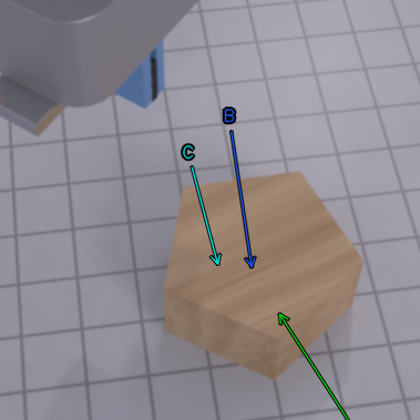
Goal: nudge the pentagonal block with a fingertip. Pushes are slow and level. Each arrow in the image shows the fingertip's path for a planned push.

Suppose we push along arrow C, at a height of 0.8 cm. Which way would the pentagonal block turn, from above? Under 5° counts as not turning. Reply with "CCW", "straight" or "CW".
CCW
